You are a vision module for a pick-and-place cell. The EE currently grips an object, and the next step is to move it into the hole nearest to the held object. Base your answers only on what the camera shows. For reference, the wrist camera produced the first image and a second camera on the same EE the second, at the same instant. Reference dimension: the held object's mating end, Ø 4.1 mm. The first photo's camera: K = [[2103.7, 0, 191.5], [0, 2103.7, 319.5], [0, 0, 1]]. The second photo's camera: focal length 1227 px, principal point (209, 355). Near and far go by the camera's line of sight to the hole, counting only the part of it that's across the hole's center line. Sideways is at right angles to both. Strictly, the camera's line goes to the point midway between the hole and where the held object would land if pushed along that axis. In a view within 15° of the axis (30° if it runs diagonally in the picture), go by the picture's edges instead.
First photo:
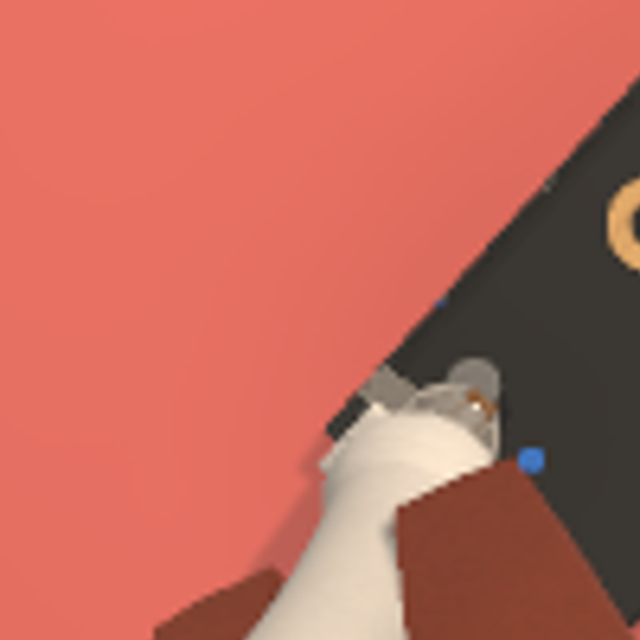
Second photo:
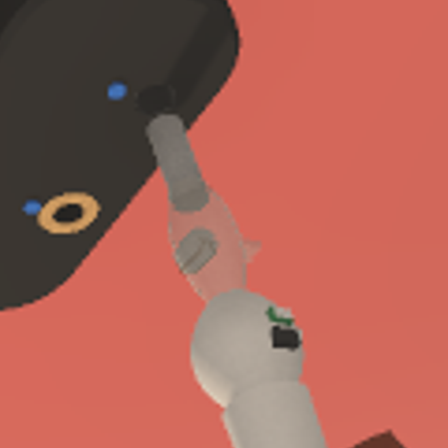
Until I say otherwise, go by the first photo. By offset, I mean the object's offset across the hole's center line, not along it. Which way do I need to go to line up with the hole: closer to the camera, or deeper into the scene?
Deeper into the scene.

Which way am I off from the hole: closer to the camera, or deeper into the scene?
Closer to the camera.

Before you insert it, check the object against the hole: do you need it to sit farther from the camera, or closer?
Farther

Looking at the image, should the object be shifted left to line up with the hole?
No
